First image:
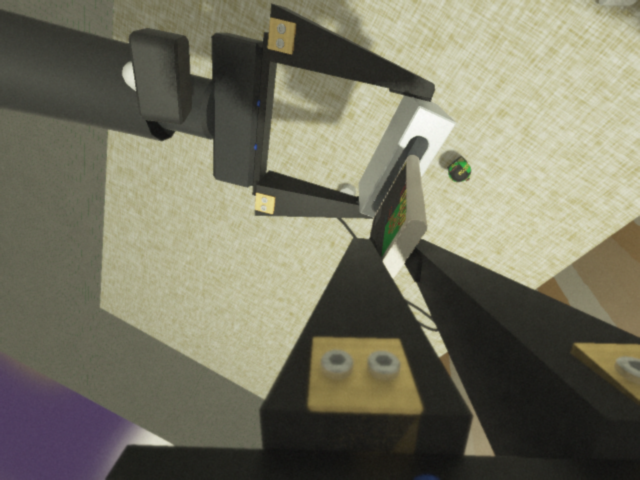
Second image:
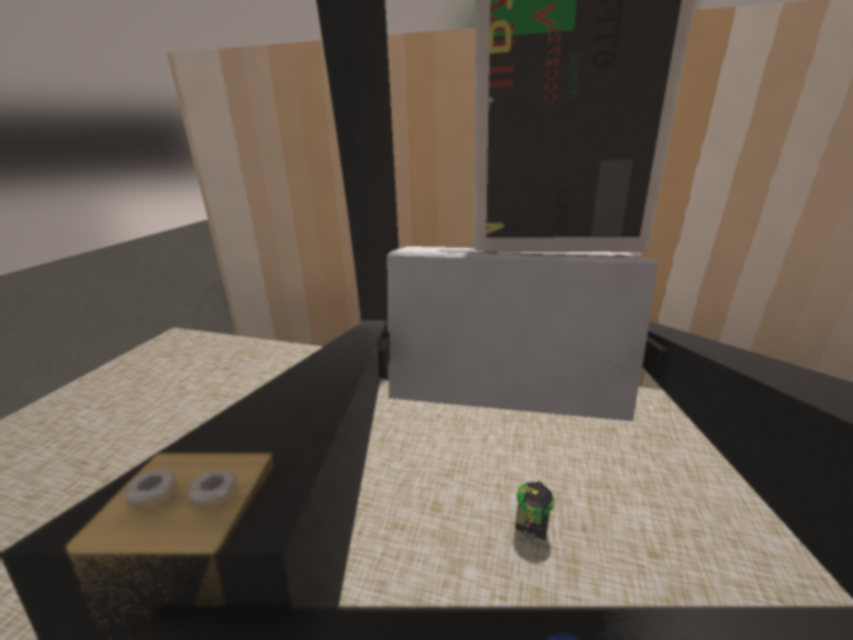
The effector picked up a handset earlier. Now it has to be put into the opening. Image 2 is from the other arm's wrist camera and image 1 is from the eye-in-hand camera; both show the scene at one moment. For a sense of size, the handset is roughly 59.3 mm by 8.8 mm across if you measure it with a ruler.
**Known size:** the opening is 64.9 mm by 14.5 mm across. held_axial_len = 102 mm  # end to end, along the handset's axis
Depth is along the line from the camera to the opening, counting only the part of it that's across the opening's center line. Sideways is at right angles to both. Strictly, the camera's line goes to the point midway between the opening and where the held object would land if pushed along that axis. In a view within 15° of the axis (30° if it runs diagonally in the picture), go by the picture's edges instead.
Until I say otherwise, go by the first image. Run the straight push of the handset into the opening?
No. Tilt the handset's back end 7° right and 8° to the far side, pivoting on its tip. Move the handset 5.3 mm right and 8.8 mm to the near side. Then push it straight in.

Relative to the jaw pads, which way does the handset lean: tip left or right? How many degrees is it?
right, 12°

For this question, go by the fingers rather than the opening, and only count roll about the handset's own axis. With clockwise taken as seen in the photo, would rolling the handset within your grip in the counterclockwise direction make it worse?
No
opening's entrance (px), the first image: (398, 178)
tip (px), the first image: (394, 191)
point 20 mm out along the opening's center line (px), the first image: (402, 190)
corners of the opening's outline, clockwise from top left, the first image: (413, 133), (432, 141), (386, 216), (369, 209)
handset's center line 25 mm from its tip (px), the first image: (393, 205)
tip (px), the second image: (557, 248)
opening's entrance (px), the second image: (528, 252)
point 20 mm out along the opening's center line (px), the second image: (533, 194)
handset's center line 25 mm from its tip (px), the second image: (564, 174)
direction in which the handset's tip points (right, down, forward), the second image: [0.04, 0.91, 0.41]
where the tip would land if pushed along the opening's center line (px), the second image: (557, 253)
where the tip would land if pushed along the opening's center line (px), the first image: (394, 190)

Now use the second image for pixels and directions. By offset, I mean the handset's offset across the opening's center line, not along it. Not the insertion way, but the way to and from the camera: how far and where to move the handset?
3.2 mm closer to the camera

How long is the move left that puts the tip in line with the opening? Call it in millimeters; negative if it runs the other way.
9.8

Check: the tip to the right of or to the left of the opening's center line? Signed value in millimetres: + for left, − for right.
-9.8
